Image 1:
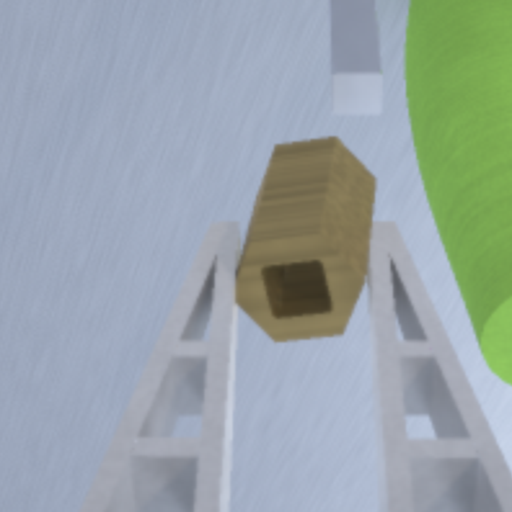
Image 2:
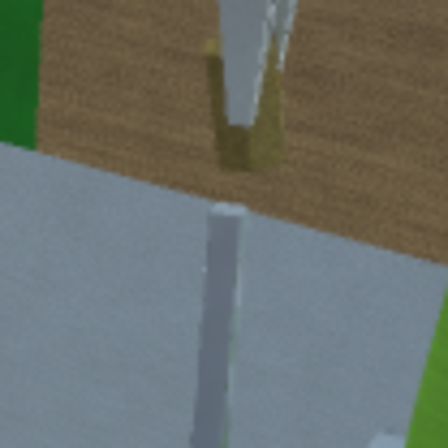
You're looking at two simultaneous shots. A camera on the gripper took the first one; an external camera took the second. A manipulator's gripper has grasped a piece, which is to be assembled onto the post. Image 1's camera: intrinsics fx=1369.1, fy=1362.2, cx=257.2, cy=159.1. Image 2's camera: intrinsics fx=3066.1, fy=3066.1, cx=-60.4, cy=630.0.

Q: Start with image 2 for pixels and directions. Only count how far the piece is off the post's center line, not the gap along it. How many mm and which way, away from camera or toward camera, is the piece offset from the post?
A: 6.1 mm toward the camera.
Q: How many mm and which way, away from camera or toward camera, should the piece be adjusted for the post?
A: 6.1 mm away from the camera.
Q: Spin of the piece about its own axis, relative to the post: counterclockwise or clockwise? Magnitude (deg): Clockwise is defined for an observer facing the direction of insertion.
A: 12 degrees counterclockwise
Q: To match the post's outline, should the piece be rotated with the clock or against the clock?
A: with
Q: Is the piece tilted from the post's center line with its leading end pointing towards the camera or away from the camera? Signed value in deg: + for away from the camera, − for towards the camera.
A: +4
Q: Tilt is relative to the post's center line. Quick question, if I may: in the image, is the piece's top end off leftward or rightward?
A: It is off 11° leftward.
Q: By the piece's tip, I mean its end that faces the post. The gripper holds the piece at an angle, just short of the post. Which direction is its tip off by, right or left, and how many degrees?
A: Right, 11 degrees
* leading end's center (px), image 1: [316, 185]
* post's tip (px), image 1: [356, 94]
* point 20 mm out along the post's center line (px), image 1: [362, 192]
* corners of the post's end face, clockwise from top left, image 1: [332, 73], [382, 73], [381, 114], [331, 115]
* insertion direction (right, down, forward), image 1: [0.02, -0.61, 0.80]
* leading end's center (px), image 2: [253, 159]
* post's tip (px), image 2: [229, 209]
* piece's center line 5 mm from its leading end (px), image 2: [250, 134]
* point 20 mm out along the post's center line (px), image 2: [237, 109]
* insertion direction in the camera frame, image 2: [-0.03, 0.89, 0.46]
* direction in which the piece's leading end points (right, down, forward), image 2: [0.16, 0.86, 0.49]
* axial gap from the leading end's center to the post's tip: 12.4 mm
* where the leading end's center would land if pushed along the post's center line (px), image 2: [248, 221]
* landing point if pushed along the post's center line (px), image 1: [315, 126]
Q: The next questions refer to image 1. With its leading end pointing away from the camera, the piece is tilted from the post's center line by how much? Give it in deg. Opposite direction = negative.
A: +10
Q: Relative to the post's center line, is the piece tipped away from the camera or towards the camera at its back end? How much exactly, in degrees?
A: 10 degrees towards
